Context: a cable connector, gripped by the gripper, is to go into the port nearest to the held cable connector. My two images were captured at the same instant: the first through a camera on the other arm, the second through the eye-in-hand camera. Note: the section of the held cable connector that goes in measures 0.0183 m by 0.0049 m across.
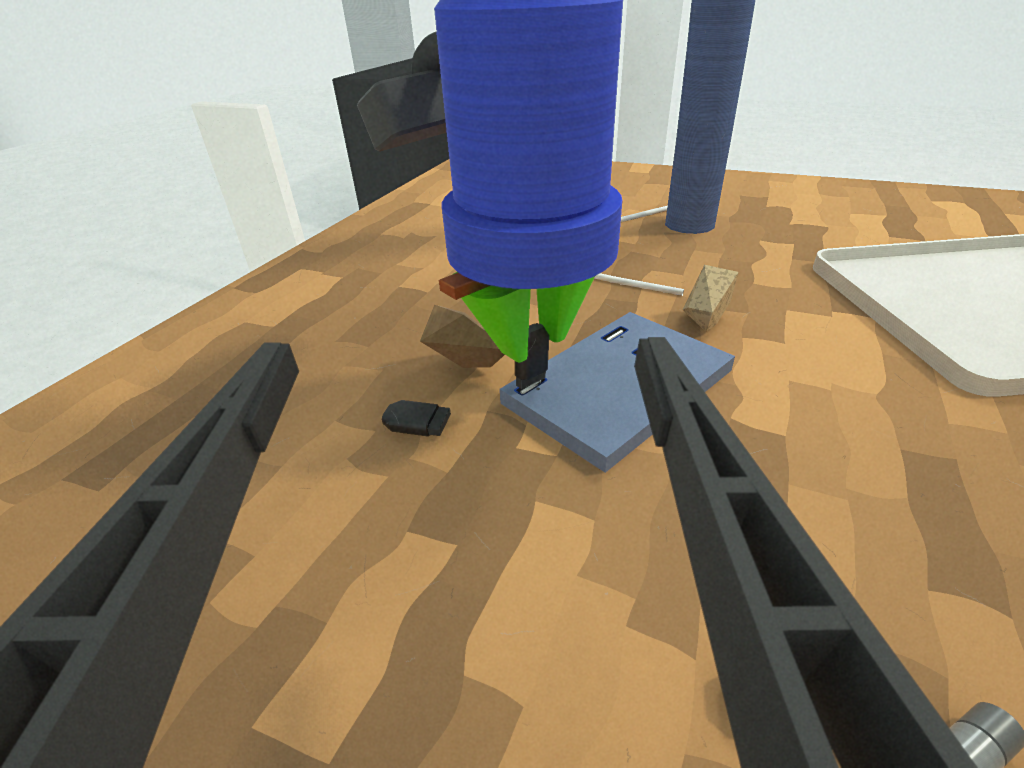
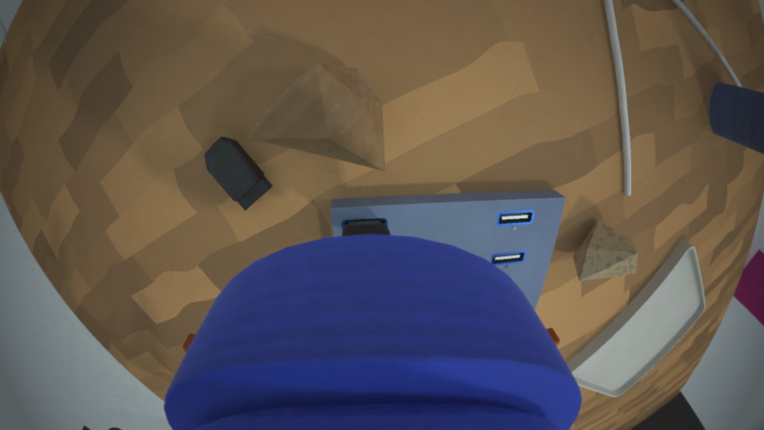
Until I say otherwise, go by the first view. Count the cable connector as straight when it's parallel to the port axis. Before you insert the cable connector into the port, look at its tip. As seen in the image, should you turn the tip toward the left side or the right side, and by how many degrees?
The right side, 3 degrees
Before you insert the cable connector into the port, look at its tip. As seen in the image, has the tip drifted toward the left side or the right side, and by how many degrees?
The left side, 3 degrees
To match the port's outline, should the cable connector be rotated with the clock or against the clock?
against
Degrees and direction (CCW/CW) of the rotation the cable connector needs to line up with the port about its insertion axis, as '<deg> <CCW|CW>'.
3 CCW
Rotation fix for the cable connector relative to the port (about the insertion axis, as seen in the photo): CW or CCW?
CCW
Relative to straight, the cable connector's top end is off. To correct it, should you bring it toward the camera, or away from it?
toward
